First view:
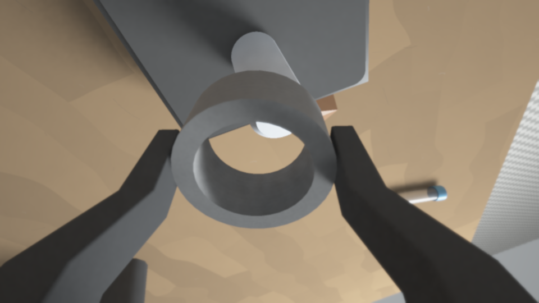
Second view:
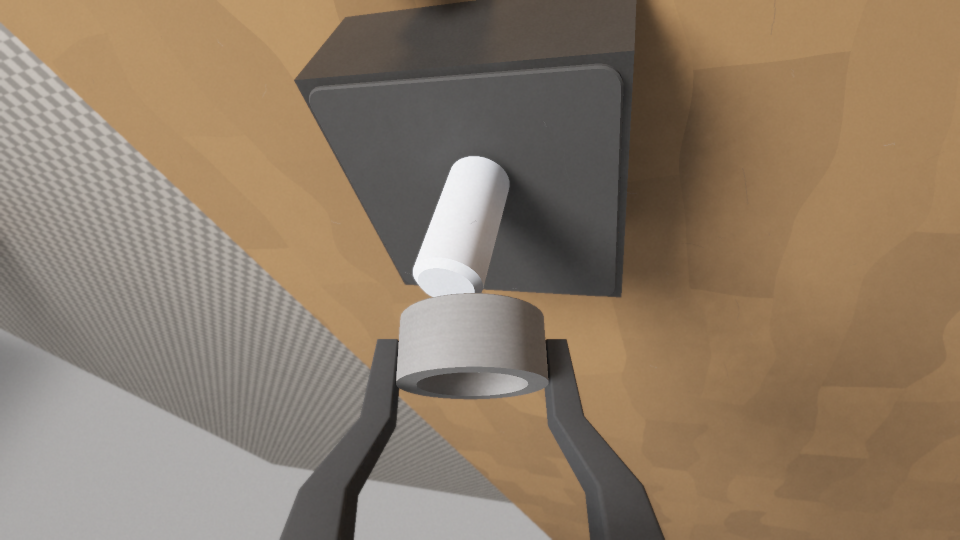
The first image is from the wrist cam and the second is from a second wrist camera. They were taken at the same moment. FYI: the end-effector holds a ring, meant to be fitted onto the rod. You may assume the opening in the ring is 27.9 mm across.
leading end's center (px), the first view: [257, 135]
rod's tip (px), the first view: [281, 117]
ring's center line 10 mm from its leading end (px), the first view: [255, 156]
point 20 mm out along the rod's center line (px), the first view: [301, 163]
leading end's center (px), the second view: [472, 320]
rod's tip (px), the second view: [446, 286]
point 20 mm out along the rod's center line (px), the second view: [425, 350]
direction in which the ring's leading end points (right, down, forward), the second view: [-0.01, -0.90, 0.43]
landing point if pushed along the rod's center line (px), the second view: [478, 295]
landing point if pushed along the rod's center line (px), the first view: [251, 118]

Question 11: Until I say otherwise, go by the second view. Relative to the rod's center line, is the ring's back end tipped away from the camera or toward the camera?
away

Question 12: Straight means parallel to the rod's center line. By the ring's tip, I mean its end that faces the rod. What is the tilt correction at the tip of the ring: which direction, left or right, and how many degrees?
Right, 14°

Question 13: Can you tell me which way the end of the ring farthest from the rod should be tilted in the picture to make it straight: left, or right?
Left

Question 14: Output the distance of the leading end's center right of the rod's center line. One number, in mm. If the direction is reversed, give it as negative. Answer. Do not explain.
9.4

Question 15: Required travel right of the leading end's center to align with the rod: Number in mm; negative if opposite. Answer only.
-9.4

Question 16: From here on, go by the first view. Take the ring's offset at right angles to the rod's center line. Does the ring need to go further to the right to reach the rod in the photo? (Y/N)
Y

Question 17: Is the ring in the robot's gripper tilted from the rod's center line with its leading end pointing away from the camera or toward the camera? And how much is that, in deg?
away, 14°

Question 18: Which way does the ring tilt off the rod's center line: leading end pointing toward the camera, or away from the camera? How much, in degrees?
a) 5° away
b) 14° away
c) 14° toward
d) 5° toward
b

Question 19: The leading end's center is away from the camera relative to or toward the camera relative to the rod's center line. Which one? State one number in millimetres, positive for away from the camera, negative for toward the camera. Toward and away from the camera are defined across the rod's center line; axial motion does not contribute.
-3.6

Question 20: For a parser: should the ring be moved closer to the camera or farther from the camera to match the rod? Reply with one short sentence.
It should be moved farther from the camera.
